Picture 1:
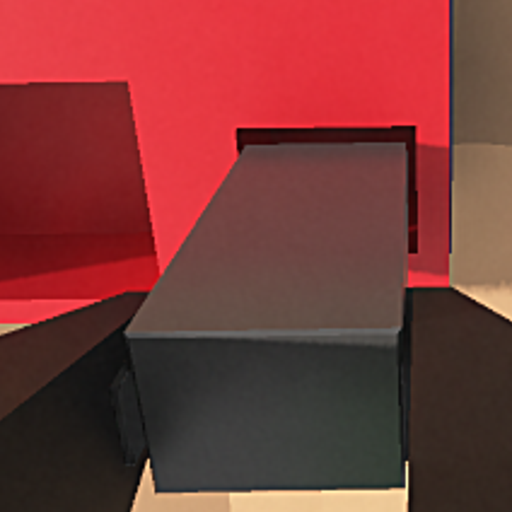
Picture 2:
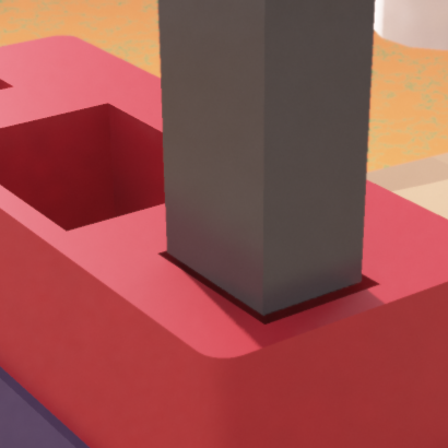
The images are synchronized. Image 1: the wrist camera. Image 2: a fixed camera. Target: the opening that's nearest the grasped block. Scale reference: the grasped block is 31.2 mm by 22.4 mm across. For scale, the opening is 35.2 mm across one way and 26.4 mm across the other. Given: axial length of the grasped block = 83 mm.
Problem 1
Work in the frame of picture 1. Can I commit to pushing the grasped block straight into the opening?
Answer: Yes. It's lined up and straight, so guide it straight in.
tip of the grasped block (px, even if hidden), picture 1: (330,198)
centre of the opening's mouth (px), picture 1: (329,193)
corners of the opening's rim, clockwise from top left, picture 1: (234,128), (416,125), (418,253), (249,255)
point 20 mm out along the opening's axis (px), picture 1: (320,227)
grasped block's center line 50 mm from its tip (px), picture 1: (302,300)
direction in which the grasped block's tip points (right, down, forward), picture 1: [-0.01, -0.47, 0.88]
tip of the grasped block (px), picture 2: (262,268)
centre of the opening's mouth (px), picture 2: (266,268)
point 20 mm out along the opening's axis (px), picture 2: (266,168)
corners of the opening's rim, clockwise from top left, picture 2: (157,253), (267,219), (380,284), (264,324)
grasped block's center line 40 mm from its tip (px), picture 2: (263,58)
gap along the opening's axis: 0.2 mm
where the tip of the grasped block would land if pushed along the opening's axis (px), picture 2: (262,269)
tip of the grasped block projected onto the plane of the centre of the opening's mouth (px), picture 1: (330,197)
